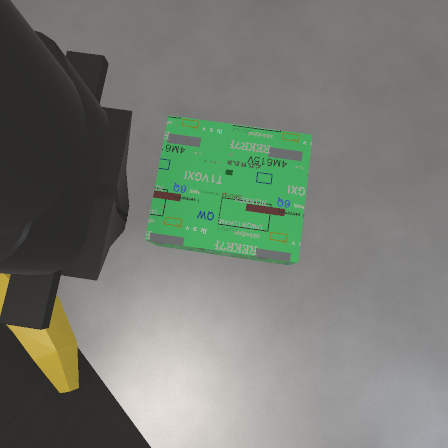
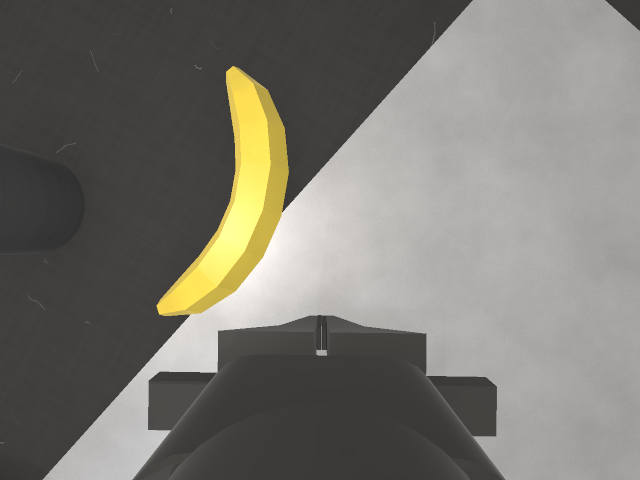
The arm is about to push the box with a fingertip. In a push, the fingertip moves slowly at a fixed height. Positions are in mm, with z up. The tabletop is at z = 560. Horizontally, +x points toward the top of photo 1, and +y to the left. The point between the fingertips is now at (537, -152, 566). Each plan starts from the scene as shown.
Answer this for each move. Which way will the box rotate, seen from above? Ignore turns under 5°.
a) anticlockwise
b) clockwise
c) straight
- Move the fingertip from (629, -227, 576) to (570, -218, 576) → c
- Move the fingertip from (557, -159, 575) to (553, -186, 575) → c
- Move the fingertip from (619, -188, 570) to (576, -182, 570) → a
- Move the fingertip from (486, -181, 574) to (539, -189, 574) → b
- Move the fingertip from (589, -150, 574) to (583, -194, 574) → b
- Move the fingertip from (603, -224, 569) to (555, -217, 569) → c
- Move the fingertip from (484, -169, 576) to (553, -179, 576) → b
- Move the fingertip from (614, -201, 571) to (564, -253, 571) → b
